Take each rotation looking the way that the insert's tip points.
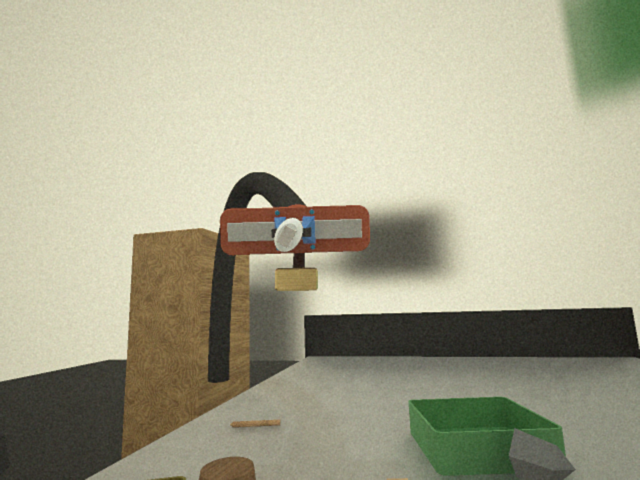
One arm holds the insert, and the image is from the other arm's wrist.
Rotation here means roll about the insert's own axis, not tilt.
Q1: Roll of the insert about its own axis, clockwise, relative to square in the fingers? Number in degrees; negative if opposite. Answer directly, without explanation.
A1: -30
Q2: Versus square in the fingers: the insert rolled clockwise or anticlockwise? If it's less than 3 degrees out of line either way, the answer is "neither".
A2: anticlockwise
